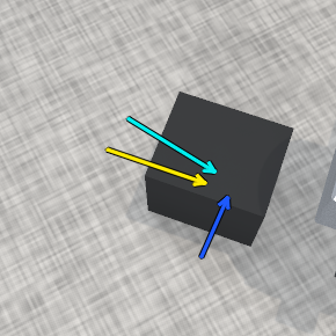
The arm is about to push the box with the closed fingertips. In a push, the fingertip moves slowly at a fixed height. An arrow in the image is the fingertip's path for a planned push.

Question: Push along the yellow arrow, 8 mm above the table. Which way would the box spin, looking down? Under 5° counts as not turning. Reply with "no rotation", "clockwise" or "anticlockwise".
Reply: no rotation
